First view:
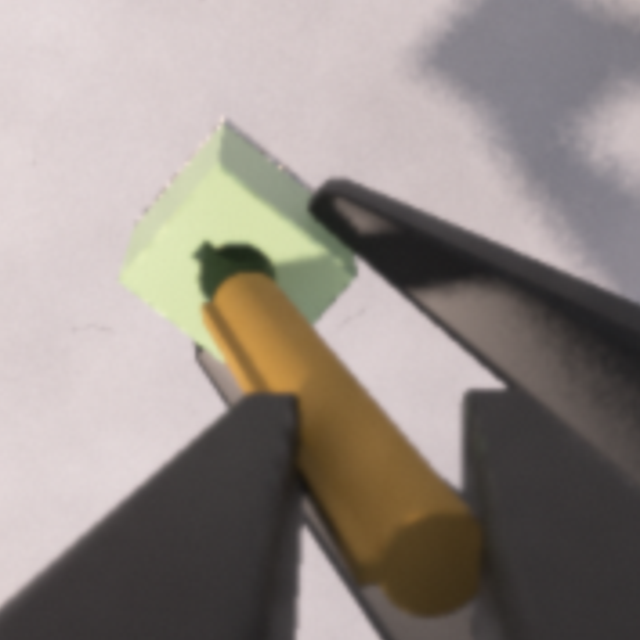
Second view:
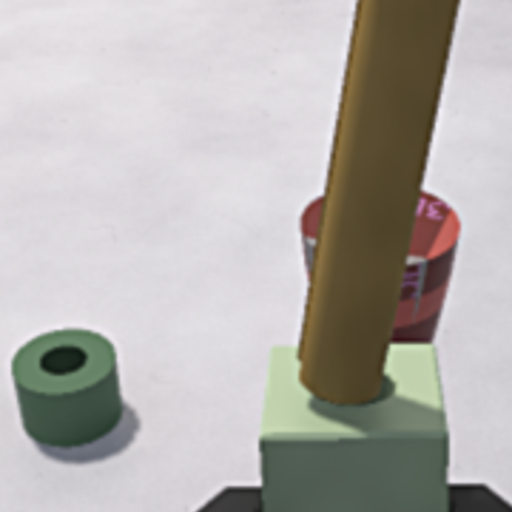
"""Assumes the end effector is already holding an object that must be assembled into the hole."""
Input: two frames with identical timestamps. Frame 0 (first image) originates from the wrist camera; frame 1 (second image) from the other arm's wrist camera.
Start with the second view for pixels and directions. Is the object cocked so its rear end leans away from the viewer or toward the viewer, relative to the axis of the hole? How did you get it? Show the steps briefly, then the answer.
If it were straight, the object would be seen about 64° from end-on
It's seen about 59° from end-on
Its rear end leans 64 - 59 = 5° toward the viewer, so its tip points away from the viewer
=> Toward

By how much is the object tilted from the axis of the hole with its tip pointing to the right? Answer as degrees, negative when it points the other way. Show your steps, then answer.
Tip at (339, 383)
30 mm back along its center line: (402, 46)
If it were straight, that would be at (332, 33)
The difference has a component of 69.8 px to the right
At about 13.26 px/mm, that's 69.8 / 13.26 = 5.3 mm
Its rear end leans asin(5.3 / 30) = 10° that way, so its tip points to the left
=> -10

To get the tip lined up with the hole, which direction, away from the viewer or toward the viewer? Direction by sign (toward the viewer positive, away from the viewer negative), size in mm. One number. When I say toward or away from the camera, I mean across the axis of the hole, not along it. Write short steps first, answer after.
The second view: tip at (339, 383), hole at (353, 385)
The first view: tip at (248, 307), hole at (237, 279)
Let g be the gap along the axis, d the offset away from the second view's camera, and s the offset to the right in the second view
s ≈ -1.2 mm
In the second view it looks 0.2 mm out along the axis: 0.89 g + 0.45 d = 0.2
In the first view it looks 1.2 mm across the axis (right is positive): -0.81 d + 0.59 s = 1.2
Solving: g = 1.4 mm, d = -2.4 mm
=> -2.4

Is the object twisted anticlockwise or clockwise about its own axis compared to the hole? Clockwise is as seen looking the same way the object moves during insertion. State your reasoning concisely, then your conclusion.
Across its tip, its midline runs from (308, 361) to (371, 407)
Matched to the hole, that would run from (339, 359) to (338, 409)
So it's rolled about 42° anticlockwise
=> Anticlockwise

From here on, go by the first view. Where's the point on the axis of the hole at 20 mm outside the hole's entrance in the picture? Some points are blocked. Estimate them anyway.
(233, 347)

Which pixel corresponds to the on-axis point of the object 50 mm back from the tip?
(369, 472)

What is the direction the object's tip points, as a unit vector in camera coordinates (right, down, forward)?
[-0.23, -0.27, 0.94]

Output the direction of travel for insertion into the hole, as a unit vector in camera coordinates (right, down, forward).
[-0.05, -0.35, 0.93]

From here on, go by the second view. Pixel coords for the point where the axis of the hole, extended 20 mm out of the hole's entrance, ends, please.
(350, 165)

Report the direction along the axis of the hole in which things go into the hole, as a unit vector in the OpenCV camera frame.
[0.02, 0.86, 0.50]

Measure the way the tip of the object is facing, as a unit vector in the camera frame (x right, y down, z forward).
[-0.16, 0.81, 0.57]

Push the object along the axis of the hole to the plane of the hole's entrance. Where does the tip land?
(339, 397)

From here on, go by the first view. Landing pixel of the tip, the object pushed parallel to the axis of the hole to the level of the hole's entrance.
(248, 302)
